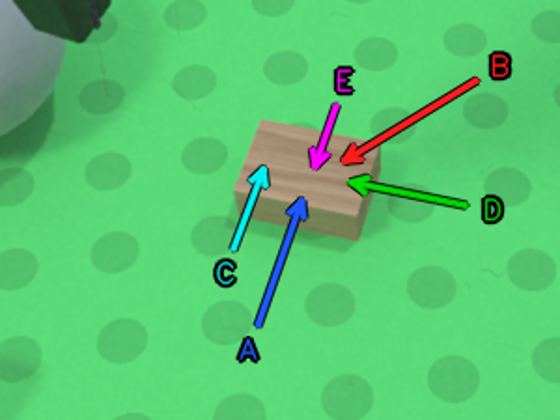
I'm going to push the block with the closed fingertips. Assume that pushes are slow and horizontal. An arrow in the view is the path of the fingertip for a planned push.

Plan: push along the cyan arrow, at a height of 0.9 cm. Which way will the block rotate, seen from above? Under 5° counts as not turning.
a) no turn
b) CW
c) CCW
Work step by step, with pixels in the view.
The push goes from (233, 248) to (263, 169).
In the view, it goes mostly up.
The center of mass is at (309, 179). Projected to the push's height, it's at (308, 175).
The push's line passes left of the center of mass.
Pushing up, left of the center of mass, turns it clockwise.
Answer: b
